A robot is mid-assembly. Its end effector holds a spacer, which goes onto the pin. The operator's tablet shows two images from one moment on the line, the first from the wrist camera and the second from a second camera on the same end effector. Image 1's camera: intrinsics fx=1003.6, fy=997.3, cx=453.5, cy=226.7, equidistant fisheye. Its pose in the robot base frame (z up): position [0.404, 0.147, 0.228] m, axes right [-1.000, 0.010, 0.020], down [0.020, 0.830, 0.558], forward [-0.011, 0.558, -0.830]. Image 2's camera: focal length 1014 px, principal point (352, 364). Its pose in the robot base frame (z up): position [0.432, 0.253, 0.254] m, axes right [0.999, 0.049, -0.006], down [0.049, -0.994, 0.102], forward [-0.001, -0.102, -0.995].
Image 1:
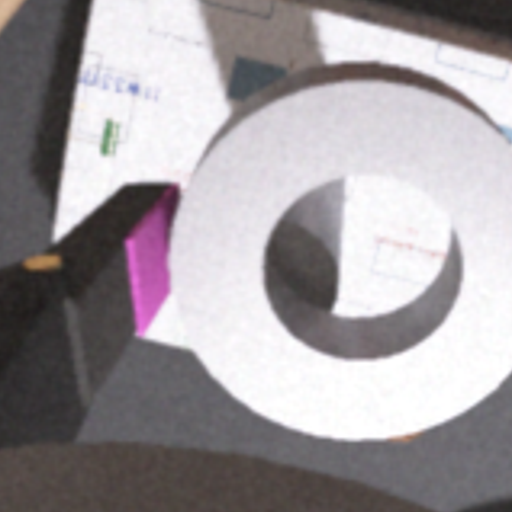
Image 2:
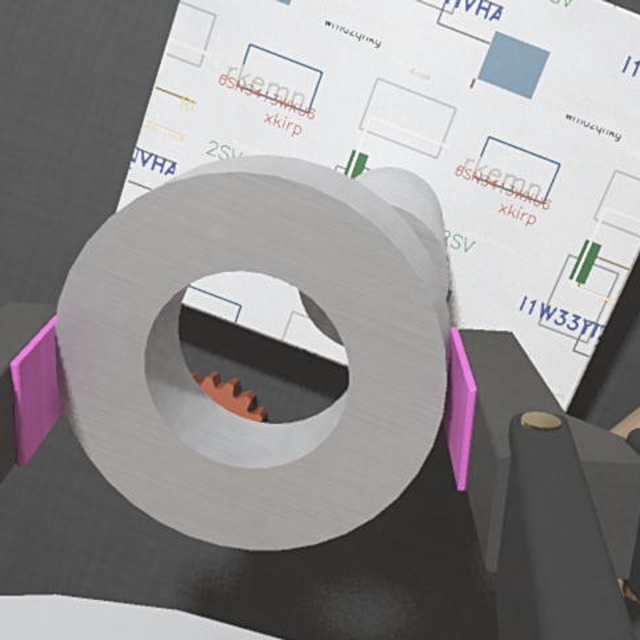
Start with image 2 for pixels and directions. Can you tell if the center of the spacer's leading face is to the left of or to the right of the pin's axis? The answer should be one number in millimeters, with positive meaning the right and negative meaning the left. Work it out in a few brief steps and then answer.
Leading end at (269, 336), pin at (372, 279)
Gap along the axis ≈ 2.6 mm
Pushed straight on, it lands at (272, 333)
Its miss has a component of 100.9 px to the left
Scale that way ≈ 6.14 px/mm
Offset = 100.9 / 6.14 = 16.4 mm
So: -16.4
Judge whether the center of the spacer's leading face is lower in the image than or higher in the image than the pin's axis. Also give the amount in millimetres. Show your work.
Leading end at (269, 336), pin at (372, 279)
Gap along the axis ≈ 2.6 mm
Pushed straight on, it lands at (272, 333)
Its miss has a component of 55.3 px toward the bottom of the picture
Scale that way ≈ 6.03 px/mm
Offset = 55.3 / 6.03 = 9.2 mm
So: 9.2 mm lower
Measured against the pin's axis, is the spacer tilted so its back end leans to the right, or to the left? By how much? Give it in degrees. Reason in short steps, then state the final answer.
Leading end at (269, 336)
10 mm back along its center line: (256, 357)
If it were straight, that would be at (259, 353)
The difference has a component of 3.6 px to the left
At about 6.52 px/mm, that's 3.6 / 6.52 = 0.6 mm
Its back end leans asin(0.6 / 10) = 3° that way, so its leading end points to the right
So: 3 degrees left
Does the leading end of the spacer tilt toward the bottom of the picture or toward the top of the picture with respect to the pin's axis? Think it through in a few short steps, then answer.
Leading end at (269, 336)
10 mm back along its center line: (256, 357)
If it were straight, that would be at (259, 353)
The difference has a component of 4.0 px toward the bottom of the picture
At about 6.34 px/mm, that's 4.0 / 6.34 = 0.6 mm
Its back end leans asin(0.6 / 10) = 3° that way, so its leading end points toward the top of the picture
So: Up
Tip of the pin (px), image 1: (270, 283)
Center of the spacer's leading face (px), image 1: (358, 233)
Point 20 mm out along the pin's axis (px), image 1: (258, 341)
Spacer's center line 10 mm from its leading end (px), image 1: (361, 254)
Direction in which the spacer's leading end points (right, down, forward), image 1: [-0.13, -0.34, 0.93]
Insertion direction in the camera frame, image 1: [-0.08, -0.40, 0.91]
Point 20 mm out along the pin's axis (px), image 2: (365, 306)
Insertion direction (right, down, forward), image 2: [0.07, -0.27, 0.96]
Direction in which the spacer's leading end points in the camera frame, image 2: [0.13, -0.33, 0.93]
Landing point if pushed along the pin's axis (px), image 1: (359, 226)
